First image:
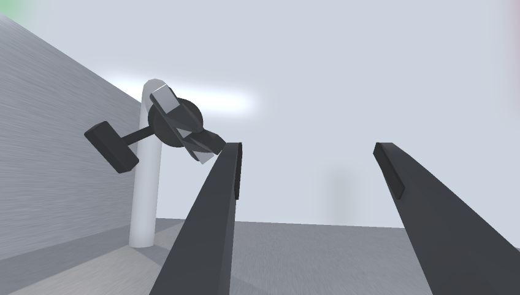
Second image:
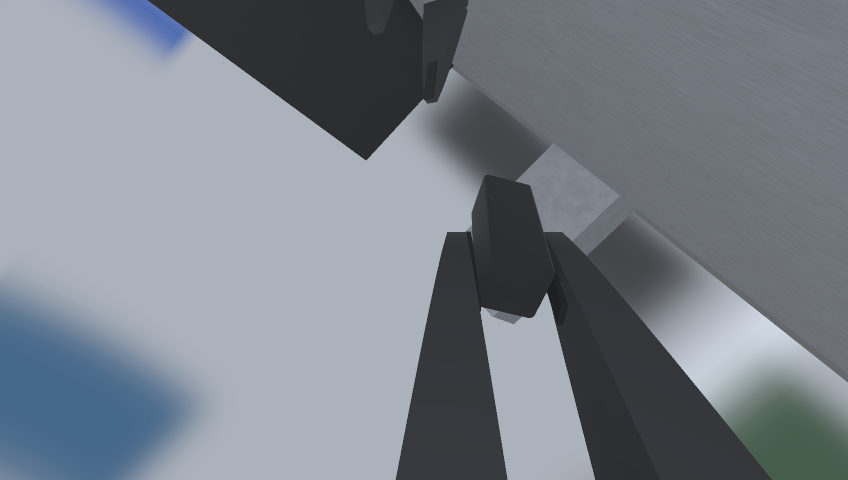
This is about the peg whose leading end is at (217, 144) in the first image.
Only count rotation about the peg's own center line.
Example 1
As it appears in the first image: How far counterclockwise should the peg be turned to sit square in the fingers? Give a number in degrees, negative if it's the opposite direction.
-14
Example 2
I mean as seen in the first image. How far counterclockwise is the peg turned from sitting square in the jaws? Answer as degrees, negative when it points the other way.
14
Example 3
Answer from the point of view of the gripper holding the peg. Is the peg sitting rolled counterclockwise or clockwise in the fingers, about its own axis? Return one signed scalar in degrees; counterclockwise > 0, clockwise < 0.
-14
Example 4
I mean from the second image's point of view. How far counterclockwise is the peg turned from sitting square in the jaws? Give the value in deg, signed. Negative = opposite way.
-14
